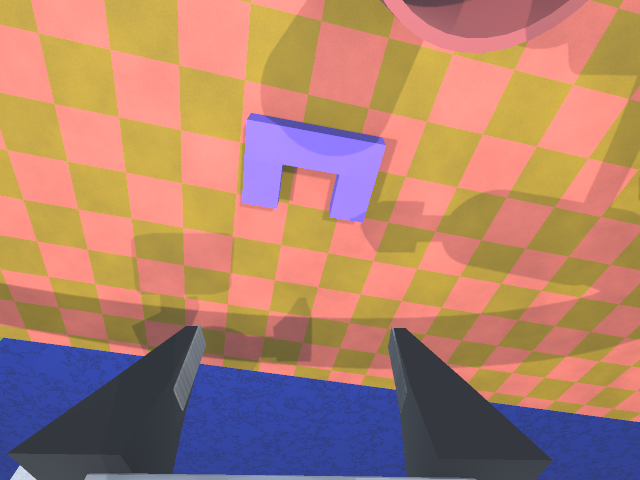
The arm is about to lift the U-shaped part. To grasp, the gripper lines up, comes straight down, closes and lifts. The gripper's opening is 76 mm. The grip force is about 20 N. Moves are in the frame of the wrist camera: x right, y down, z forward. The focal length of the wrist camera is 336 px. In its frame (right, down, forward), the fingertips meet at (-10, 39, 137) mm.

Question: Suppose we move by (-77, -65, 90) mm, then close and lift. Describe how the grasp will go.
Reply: A finger hits the U-shaped part on the way in.

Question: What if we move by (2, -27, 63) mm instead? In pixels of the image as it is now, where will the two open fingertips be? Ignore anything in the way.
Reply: (243, 259) and (370, 260)

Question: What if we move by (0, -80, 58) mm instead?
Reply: (238, 169) and (368, 170)
